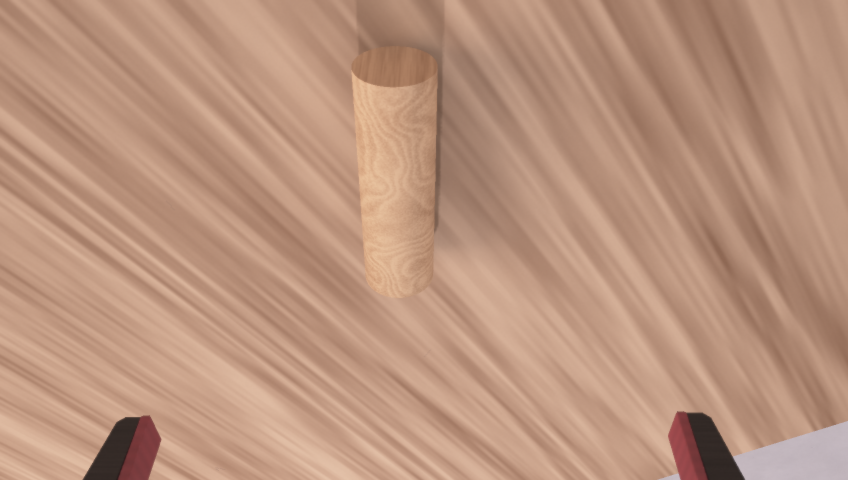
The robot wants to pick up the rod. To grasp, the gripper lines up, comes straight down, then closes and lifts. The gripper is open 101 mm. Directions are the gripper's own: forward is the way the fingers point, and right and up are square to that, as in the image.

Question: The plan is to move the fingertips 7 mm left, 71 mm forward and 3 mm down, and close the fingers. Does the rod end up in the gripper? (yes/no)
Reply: no

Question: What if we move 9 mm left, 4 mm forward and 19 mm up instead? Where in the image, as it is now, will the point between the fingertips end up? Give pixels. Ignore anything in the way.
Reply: (357, 348)

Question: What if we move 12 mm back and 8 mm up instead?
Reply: (408, 460)

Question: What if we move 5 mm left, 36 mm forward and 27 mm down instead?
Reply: (400, 364)
